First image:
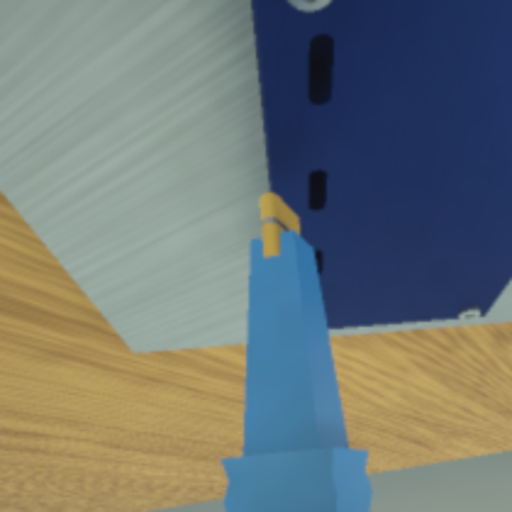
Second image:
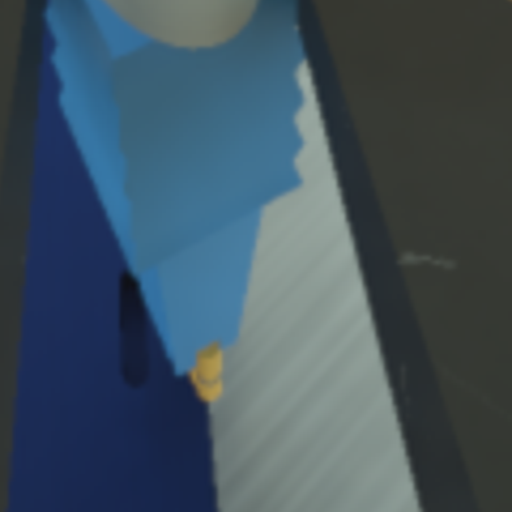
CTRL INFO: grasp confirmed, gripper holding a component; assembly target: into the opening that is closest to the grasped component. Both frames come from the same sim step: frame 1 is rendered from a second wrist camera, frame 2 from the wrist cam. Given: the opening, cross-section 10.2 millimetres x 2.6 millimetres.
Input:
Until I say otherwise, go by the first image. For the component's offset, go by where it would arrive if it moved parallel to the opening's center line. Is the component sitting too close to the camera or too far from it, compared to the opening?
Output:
Too close
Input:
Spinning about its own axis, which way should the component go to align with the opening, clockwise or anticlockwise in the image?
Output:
It should go clockwise.
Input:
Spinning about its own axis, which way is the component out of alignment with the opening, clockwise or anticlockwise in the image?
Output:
It's out anticlockwise.
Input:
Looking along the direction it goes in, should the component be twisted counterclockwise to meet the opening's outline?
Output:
No.
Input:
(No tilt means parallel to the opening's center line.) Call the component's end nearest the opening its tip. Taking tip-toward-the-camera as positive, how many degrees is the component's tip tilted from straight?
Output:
6 degrees
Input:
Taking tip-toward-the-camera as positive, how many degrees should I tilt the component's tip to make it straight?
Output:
-6 degrees
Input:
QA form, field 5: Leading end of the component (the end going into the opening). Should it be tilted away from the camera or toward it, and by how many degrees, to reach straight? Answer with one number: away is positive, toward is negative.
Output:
6°
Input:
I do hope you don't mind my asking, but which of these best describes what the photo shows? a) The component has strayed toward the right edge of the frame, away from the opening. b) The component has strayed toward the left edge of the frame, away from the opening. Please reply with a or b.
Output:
b
